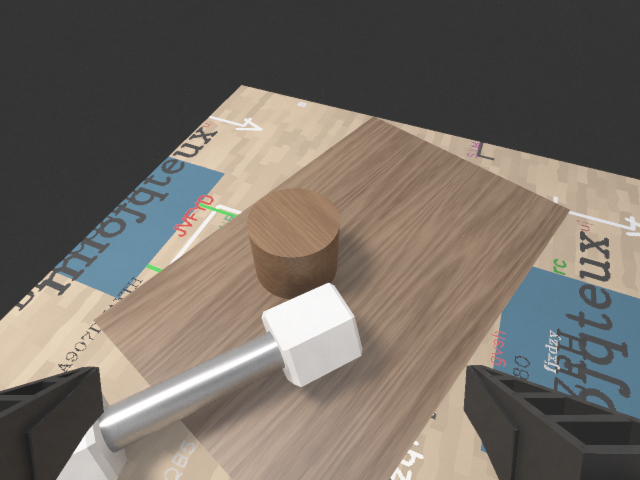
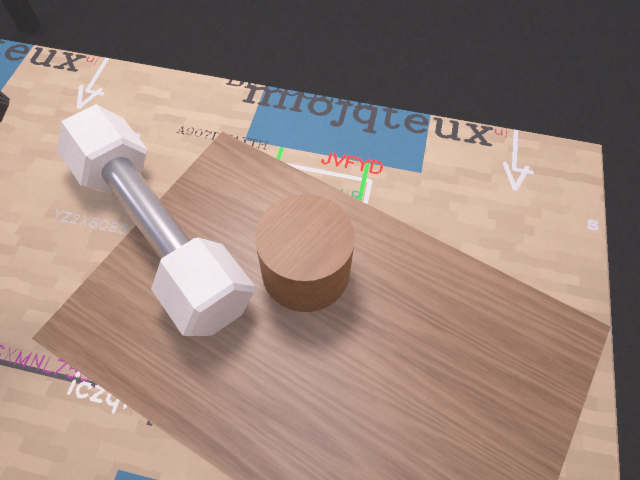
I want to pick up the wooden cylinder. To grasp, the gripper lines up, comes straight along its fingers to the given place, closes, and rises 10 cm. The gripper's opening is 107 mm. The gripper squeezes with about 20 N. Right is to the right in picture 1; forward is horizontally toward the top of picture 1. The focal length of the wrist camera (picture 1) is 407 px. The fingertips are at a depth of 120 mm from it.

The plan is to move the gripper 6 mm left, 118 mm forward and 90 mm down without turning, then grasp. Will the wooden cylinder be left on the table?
Yes.

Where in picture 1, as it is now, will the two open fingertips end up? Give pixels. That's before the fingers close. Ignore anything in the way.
[211, 255] and [376, 254]

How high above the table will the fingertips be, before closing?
50 mm
